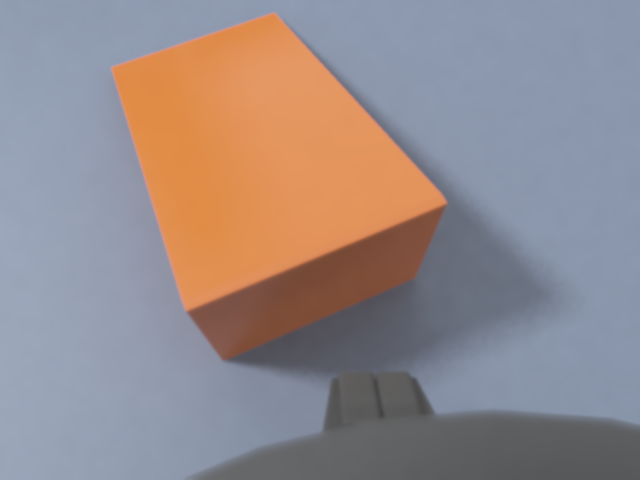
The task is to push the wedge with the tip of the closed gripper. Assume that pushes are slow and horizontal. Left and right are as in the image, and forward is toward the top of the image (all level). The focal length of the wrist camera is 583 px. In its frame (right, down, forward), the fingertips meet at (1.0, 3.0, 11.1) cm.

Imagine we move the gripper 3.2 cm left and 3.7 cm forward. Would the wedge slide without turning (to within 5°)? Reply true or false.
false
